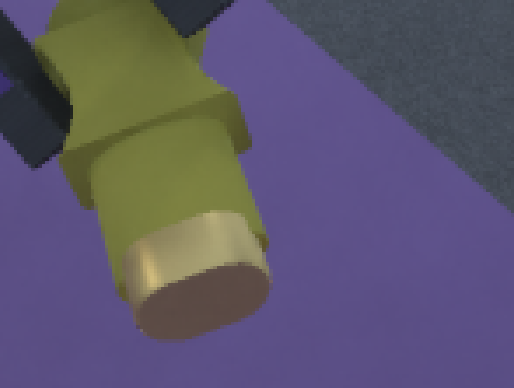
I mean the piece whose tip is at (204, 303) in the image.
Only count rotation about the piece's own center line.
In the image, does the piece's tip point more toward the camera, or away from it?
Toward

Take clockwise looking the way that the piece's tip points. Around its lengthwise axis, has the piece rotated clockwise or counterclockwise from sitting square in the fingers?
Counterclockwise
